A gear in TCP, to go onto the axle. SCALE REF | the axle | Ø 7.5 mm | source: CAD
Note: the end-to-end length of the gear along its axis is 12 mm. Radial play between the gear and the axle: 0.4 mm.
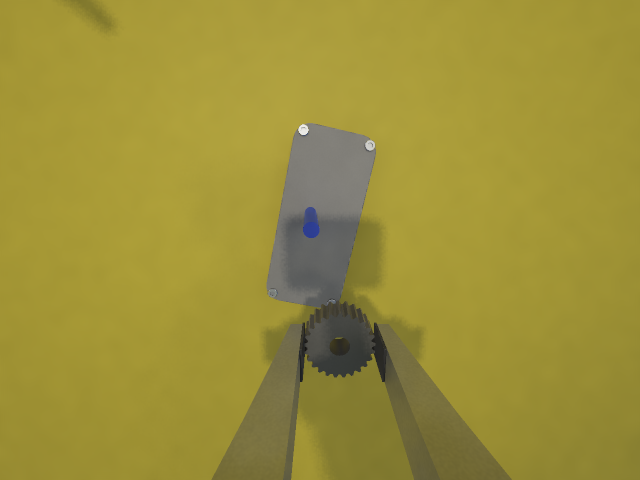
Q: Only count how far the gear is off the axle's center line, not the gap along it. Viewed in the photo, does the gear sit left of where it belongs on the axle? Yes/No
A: No

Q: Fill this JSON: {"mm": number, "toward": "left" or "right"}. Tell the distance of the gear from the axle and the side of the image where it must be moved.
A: {"mm": 5.0, "toward": "left"}

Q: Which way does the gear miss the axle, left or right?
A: right

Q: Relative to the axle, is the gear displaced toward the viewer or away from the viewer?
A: Away from the viewer

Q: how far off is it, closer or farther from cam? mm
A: farther, 43.8 mm
